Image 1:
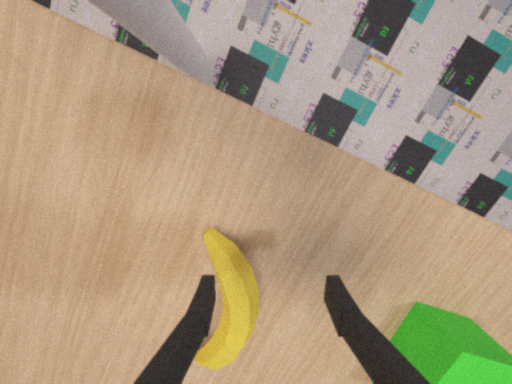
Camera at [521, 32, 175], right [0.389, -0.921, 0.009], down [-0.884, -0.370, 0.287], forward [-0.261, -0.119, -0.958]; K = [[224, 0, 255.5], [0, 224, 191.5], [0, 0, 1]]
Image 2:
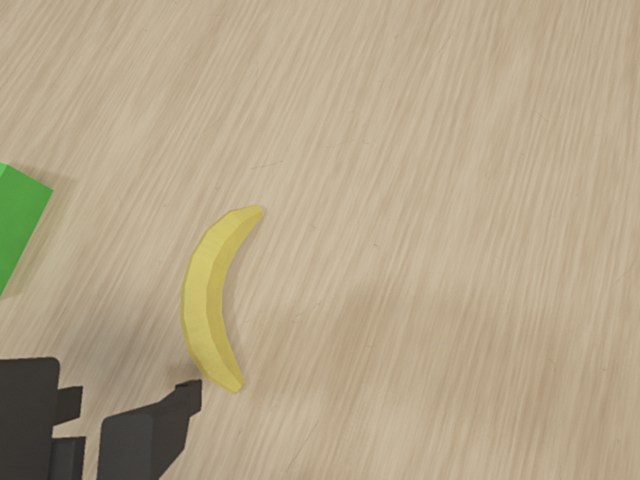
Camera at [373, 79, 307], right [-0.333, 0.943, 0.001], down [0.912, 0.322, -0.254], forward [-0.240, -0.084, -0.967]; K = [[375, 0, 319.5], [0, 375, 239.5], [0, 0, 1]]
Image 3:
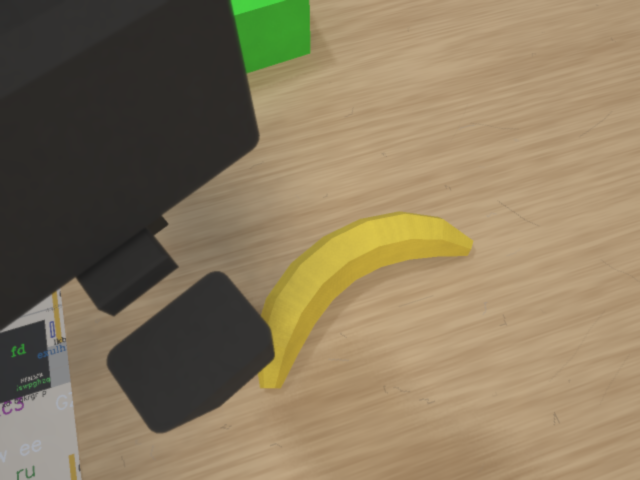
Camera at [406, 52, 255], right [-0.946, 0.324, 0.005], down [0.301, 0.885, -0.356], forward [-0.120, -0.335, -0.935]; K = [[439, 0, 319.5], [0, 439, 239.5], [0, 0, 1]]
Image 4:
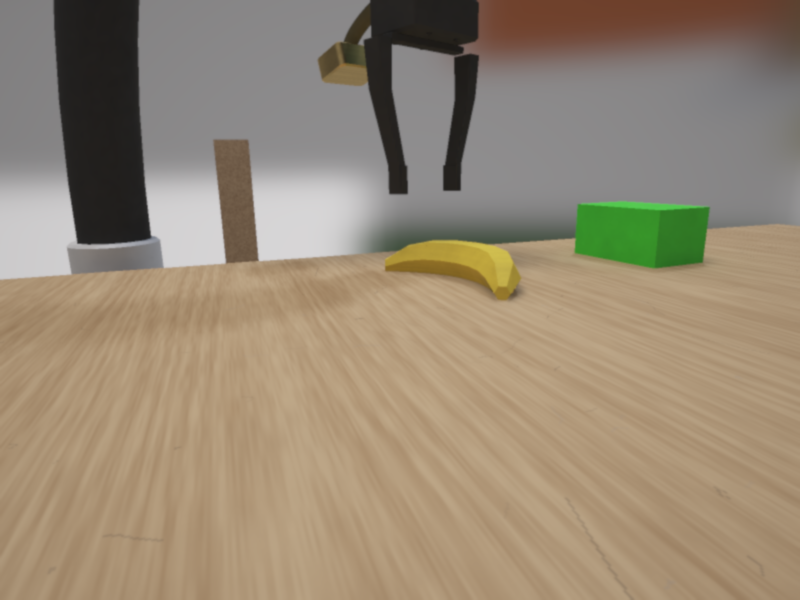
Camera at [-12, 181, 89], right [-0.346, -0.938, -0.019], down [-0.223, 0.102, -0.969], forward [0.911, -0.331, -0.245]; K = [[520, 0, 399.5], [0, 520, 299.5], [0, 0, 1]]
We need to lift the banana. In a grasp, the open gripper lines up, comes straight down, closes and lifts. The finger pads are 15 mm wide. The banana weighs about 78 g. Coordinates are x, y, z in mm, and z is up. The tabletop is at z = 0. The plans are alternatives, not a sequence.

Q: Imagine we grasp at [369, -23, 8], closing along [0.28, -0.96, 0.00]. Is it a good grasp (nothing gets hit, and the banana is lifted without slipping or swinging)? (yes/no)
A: yes

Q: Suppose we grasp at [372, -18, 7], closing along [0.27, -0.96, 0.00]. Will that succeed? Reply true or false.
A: true

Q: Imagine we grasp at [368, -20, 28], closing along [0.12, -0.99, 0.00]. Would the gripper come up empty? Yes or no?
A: Yes
